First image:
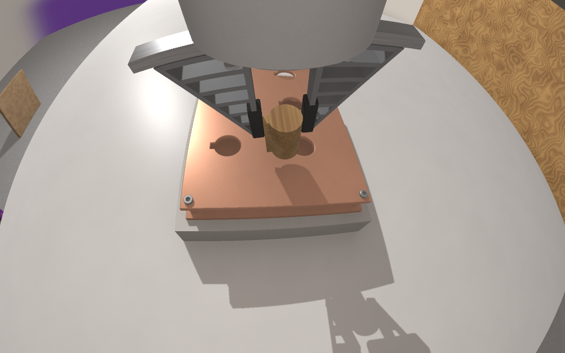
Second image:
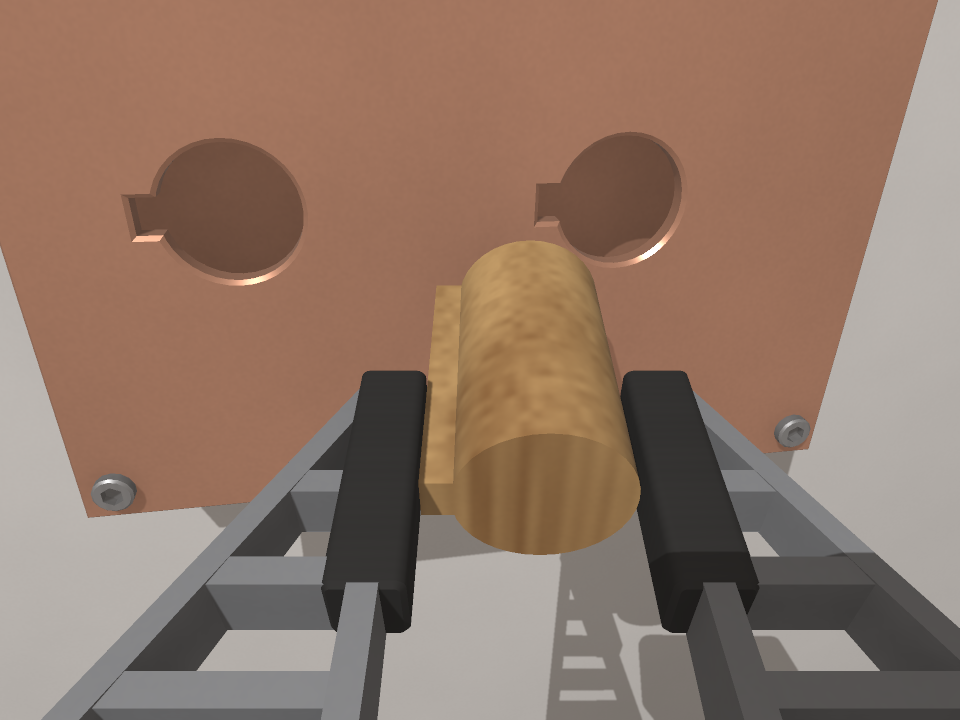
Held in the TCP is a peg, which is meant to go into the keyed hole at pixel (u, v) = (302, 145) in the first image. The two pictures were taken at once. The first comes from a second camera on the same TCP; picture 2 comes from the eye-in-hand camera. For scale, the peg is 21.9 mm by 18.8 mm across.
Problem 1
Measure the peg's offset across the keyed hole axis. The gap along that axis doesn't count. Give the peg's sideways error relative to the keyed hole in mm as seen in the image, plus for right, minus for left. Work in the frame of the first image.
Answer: -12 mm

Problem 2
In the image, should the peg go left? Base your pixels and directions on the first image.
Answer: No

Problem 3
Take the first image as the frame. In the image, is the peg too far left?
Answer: Yes

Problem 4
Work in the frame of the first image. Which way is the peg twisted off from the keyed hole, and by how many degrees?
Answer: Counterclockwise, 2°

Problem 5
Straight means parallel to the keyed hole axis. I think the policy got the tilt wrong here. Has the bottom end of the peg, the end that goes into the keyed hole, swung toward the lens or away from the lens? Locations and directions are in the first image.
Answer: away

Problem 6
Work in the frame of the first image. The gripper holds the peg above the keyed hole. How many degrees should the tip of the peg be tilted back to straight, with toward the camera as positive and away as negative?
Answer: +14°

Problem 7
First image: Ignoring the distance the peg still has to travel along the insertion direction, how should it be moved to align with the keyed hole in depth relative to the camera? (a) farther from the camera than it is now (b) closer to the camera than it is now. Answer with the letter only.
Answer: a

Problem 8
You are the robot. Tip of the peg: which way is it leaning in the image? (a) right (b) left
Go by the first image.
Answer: a

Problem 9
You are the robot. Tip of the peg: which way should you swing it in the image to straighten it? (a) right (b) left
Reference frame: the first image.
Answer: b

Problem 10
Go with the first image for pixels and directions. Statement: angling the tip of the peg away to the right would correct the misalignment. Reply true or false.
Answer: false
